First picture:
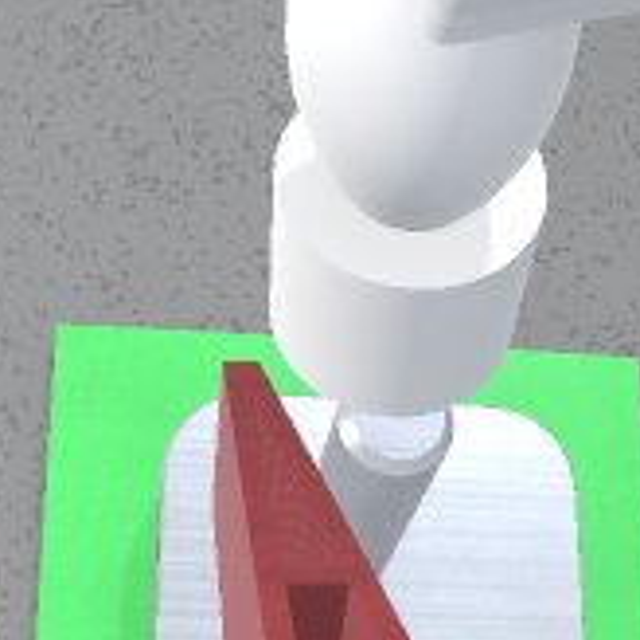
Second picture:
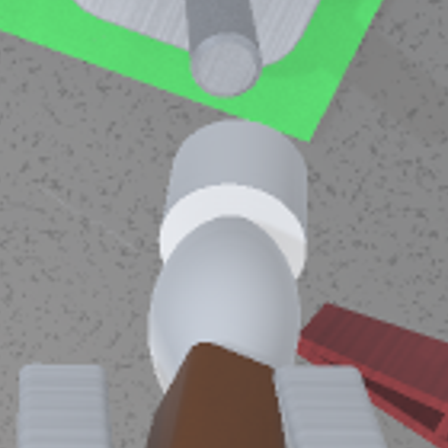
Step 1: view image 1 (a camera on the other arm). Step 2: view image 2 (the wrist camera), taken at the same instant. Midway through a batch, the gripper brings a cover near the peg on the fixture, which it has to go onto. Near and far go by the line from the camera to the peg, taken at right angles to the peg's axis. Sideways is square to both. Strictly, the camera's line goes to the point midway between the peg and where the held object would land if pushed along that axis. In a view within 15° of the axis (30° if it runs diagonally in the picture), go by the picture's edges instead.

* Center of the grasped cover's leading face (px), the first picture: (391,313)
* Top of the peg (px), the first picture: (398,415)
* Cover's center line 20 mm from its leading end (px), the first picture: (413,160)
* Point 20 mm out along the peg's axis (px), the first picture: (439,321)
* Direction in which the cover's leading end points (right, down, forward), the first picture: [0.06, 0.46, 0.89]
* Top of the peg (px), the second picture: (226,68)
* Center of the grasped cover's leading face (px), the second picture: (239,177)
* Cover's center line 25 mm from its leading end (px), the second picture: (229,274)
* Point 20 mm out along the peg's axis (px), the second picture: (234,123)
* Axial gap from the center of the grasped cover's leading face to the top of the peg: 26 mm
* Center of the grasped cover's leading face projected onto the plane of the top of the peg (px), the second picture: (228,101)
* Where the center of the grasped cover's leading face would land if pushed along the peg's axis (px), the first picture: (345,437)

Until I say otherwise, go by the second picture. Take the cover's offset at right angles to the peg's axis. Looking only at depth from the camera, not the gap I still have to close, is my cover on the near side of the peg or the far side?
It's on the far side.

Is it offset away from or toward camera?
Away

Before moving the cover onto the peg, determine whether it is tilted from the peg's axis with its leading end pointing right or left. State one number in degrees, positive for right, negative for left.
7

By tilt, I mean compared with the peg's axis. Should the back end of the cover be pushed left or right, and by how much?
Right, 7°

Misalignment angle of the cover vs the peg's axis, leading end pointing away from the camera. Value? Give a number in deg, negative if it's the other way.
-1

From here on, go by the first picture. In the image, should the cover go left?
No
